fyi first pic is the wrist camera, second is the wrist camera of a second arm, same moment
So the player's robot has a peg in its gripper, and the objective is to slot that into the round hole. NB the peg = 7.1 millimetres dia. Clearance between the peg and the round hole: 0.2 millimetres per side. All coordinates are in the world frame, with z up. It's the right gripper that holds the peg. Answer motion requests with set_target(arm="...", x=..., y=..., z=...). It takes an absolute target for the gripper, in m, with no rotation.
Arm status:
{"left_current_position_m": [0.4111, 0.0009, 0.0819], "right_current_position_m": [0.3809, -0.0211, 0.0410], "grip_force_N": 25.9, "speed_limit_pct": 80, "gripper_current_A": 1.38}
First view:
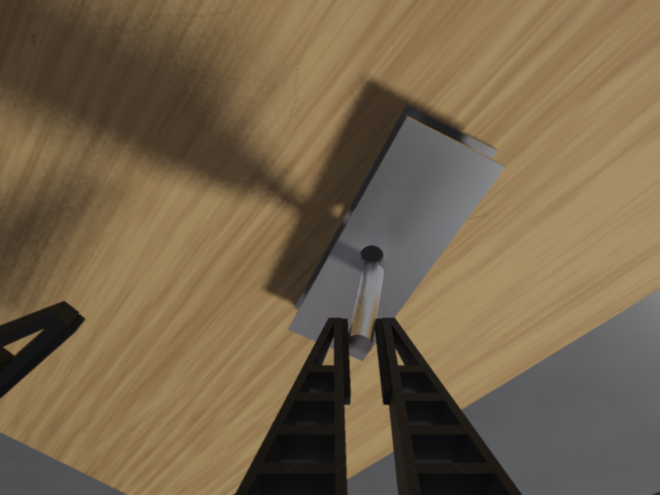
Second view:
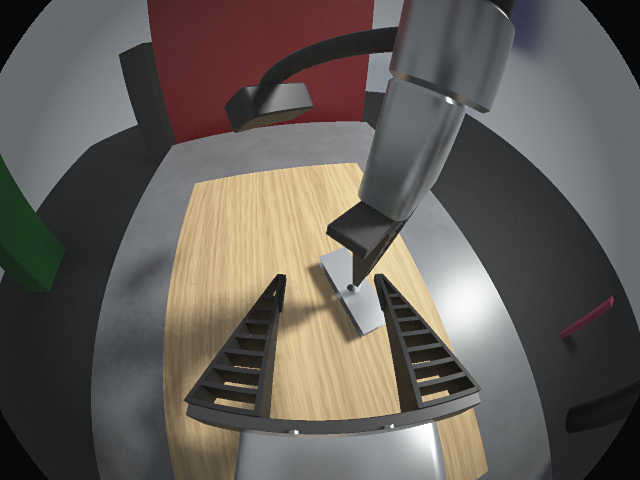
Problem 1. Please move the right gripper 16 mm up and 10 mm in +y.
set_target(arm="right", x=0.3809, y=-0.0111, z=0.0570)
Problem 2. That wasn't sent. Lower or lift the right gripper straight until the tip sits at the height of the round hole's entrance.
set_target(arm="right", x=0.3809, y=-0.0211, z=0.0390)
